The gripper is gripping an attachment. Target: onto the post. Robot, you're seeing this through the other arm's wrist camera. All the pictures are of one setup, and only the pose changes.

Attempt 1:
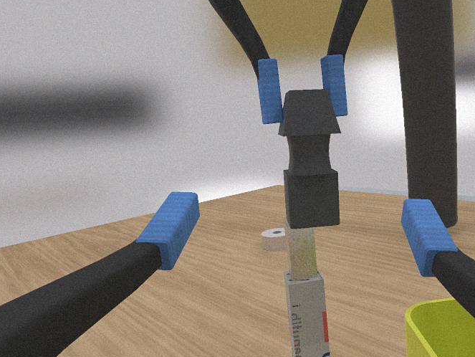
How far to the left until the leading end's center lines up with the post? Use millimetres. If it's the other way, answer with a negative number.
6.4
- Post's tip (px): (298, 222)
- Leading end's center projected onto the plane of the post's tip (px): (312, 227)

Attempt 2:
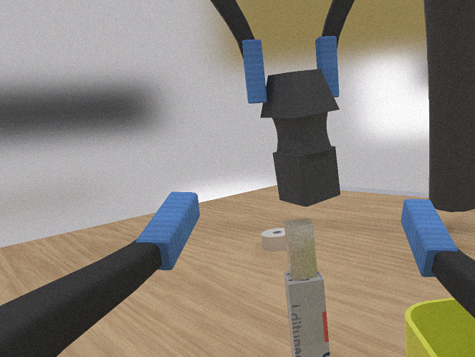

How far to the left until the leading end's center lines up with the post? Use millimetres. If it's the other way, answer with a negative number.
6.6
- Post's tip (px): (298, 222)
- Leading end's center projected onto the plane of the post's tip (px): (311, 221)

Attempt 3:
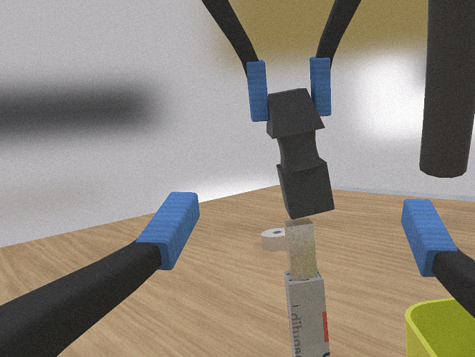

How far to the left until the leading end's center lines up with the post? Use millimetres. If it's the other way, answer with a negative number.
5.9
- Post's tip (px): (298, 222)
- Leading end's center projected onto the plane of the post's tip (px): (310, 218)

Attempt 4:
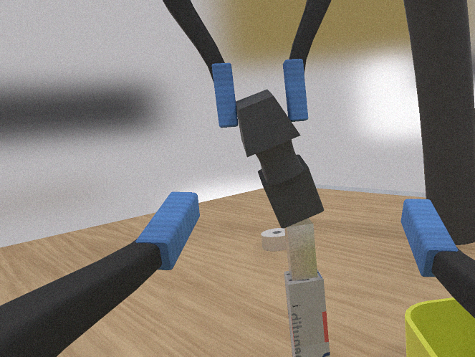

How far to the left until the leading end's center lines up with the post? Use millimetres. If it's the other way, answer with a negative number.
0.8
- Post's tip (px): (298, 222)
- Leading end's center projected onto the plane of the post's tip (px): (299, 221)

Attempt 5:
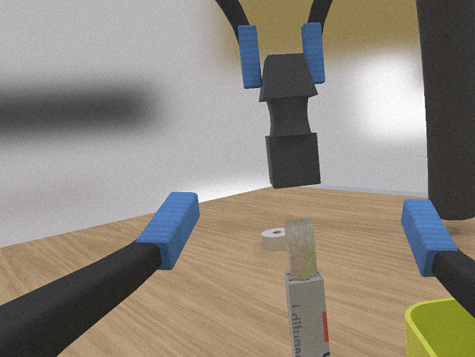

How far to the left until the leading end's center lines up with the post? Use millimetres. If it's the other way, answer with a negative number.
0.0
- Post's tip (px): (298, 222)
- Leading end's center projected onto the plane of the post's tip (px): (298, 222)

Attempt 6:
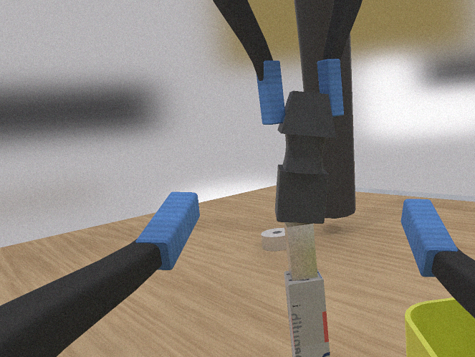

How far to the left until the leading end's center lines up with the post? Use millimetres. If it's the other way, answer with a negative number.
0.4
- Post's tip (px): (298, 222)
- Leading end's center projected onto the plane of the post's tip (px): (299, 223)

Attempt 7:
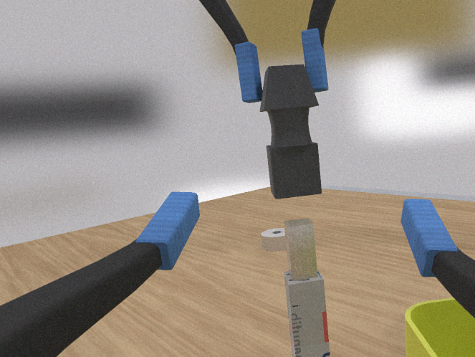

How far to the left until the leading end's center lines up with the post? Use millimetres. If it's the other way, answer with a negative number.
0.1
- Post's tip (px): (298, 222)
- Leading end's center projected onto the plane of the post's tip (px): (298, 222)

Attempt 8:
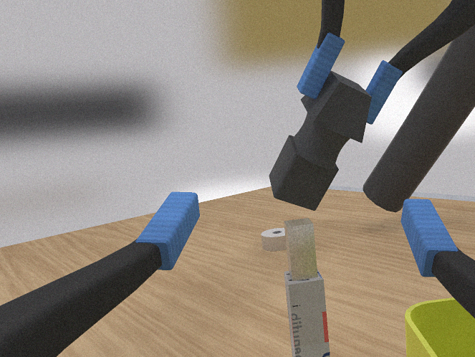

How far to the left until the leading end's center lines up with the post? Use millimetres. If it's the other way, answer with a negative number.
-1.8
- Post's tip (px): (298, 222)
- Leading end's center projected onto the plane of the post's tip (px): (294, 223)
